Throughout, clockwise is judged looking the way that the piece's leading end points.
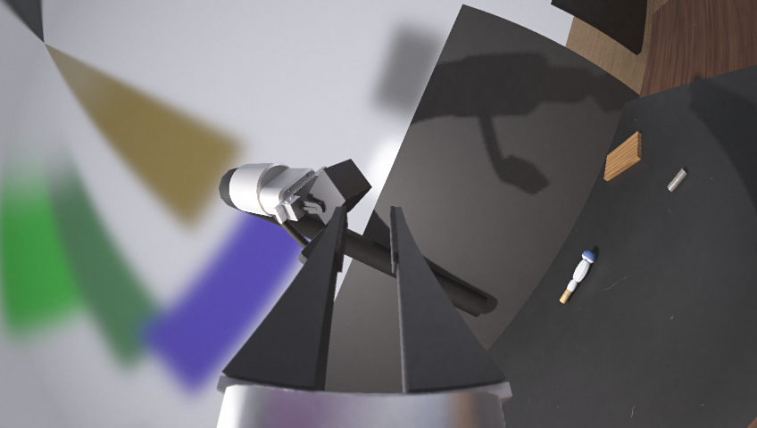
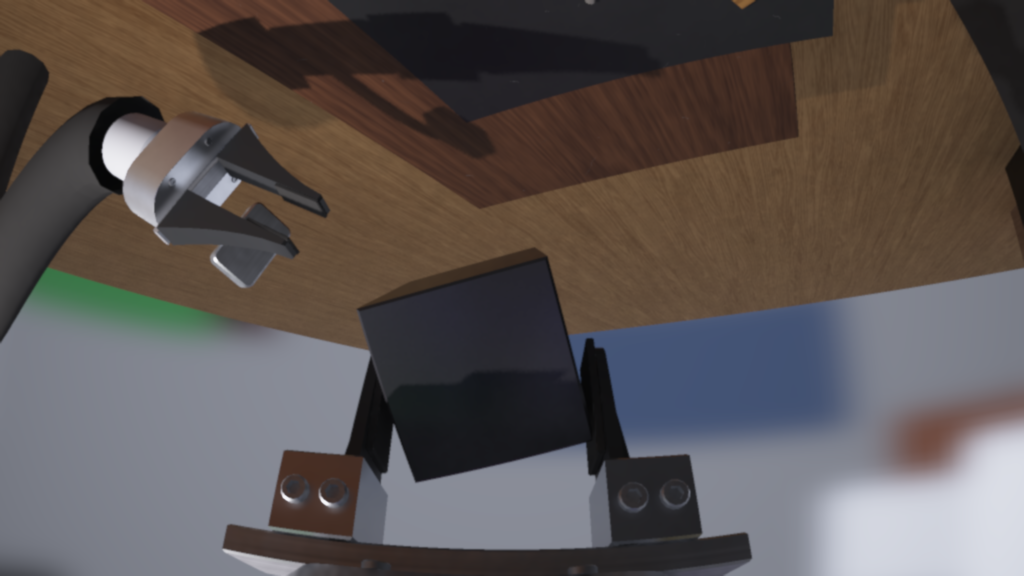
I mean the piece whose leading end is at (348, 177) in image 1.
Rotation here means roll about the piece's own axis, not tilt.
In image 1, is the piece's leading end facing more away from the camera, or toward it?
Toward
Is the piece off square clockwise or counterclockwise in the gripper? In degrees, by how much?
15° counterclockwise
